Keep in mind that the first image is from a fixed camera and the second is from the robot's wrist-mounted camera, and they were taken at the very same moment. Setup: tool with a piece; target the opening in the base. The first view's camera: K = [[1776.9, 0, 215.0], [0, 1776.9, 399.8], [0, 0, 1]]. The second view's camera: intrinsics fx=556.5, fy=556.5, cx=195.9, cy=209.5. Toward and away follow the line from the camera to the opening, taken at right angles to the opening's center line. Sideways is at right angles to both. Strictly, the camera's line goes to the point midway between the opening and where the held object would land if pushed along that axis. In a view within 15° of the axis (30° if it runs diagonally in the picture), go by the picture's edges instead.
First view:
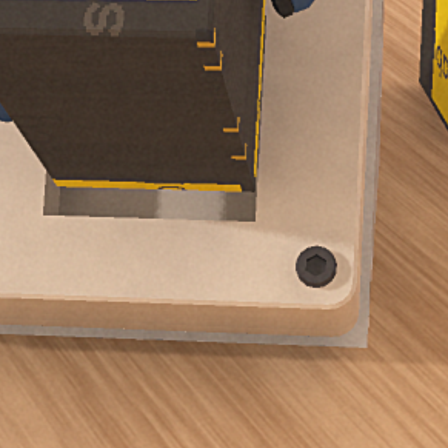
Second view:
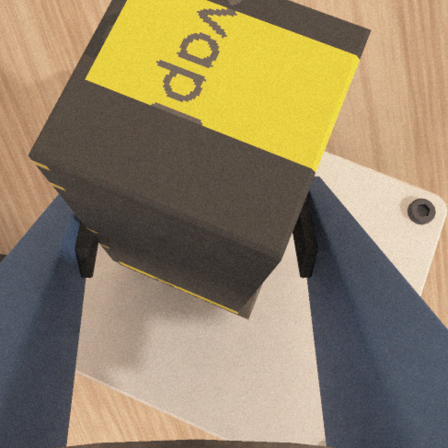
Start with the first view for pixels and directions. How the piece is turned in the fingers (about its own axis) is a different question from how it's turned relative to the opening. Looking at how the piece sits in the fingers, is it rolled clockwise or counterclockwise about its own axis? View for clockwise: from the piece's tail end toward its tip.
Clockwise
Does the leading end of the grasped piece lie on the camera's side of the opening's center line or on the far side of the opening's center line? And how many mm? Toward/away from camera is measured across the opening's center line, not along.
Far side, 0.9 mm
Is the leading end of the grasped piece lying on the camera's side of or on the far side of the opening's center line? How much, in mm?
Far side, 0.9 mm
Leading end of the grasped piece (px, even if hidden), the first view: (162, 94)
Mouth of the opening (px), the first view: (154, 114)
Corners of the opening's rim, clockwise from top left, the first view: (57, 11), (266, 15), (255, 221), (42, 215)
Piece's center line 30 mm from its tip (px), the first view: (130, 14)
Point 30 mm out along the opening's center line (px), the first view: (123, 39)
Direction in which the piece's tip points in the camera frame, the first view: [0.10, 0.15, 0.98]
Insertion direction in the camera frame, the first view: [0.09, 0.15, 0.98]
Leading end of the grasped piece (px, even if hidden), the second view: (200, 227)
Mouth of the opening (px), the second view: (209, 227)
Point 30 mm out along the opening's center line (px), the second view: (213, 183)
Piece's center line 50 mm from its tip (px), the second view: (204, 127)
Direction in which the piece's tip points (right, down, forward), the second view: [0.00, 0.27, 0.96]
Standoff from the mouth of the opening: 4.3 mm
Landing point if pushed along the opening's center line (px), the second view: (200, 231)
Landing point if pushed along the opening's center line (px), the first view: (165, 104)
